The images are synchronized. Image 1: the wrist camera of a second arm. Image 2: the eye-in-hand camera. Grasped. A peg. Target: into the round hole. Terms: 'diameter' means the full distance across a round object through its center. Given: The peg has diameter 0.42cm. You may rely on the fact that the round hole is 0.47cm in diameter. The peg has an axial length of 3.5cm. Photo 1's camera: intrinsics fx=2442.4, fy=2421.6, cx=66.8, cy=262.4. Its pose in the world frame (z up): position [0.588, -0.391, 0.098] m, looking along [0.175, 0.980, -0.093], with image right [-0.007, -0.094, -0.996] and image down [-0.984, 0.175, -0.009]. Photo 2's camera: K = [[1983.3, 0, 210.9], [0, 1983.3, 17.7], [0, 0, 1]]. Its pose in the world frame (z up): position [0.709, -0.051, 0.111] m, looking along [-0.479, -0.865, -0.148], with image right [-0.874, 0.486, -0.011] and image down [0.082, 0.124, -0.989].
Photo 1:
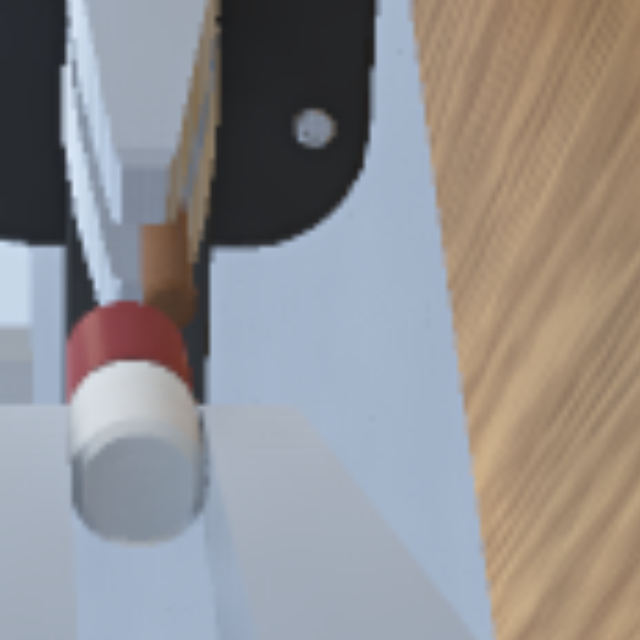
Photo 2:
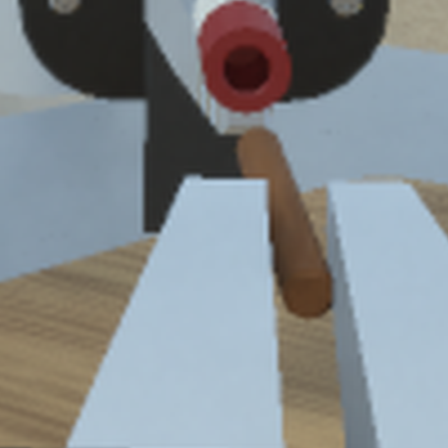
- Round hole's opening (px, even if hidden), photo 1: (125, 358)
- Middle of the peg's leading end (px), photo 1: (169, 307)
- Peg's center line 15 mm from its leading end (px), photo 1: (166, 261)
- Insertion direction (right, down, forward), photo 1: [0.01, 0.28, -0.96]
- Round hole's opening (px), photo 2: (247, 70)
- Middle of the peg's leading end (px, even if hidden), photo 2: (258, 147)
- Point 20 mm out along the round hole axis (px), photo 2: (261, 126)
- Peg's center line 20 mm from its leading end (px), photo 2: (285, 223)
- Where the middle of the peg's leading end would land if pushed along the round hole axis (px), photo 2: (248, 108)
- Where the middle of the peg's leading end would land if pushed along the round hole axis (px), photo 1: (178, 362)

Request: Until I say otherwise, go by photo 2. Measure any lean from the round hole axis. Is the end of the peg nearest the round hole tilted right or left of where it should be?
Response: left

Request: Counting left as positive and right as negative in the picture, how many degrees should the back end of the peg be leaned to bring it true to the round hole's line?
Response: 2°

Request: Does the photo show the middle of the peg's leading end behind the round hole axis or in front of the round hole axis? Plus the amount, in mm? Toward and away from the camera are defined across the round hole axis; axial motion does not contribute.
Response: 3.8 mm behind

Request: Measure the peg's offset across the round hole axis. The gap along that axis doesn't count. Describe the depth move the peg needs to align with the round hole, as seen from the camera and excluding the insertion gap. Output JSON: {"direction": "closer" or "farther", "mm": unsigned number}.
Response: {"direction": "closer", "mm": 3.8}

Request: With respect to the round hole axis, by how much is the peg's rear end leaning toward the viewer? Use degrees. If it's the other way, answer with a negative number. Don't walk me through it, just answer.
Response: -3

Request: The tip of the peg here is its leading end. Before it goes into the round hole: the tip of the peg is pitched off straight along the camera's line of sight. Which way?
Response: Toward the lens

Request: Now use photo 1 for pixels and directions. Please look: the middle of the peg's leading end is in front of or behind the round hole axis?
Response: Behind

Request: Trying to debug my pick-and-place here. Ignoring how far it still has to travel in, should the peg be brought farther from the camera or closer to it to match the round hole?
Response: Closer
